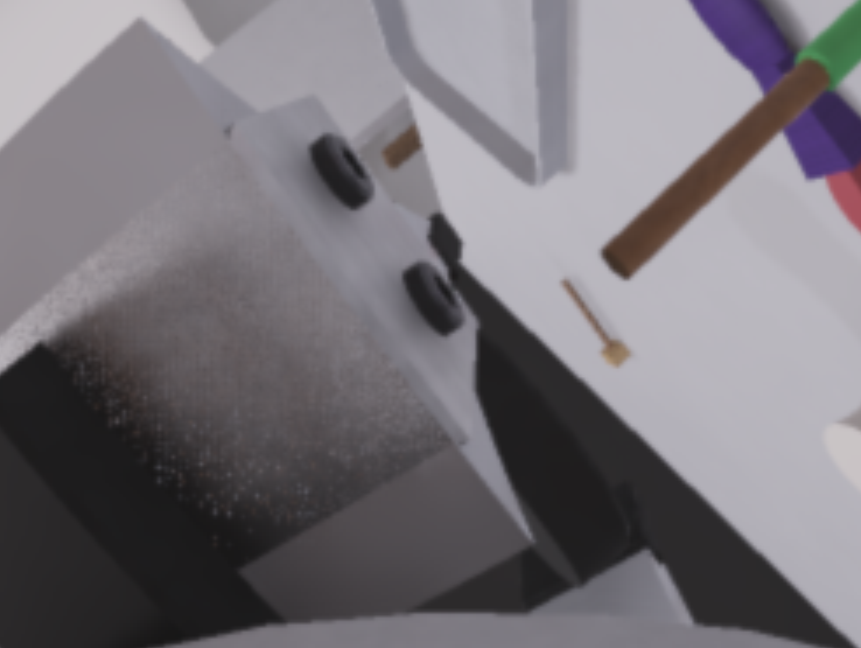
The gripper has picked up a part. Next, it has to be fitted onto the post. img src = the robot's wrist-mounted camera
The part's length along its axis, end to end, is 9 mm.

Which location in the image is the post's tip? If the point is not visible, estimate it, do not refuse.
(614, 264)
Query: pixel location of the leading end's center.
(522, 418)
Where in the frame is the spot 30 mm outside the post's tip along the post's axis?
(461, 410)
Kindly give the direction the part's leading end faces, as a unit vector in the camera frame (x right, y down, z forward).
[0.76, -0.61, 0.20]
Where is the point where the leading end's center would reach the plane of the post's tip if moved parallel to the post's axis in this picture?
(648, 296)
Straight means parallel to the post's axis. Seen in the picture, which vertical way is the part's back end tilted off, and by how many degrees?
Up, 4°
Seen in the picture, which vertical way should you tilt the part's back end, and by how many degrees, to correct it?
Down, 4°
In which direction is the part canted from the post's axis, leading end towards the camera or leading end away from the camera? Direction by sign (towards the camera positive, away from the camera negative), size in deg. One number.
-3
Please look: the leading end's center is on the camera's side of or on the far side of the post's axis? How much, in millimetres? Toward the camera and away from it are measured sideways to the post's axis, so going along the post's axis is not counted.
1 mm to the camera's side
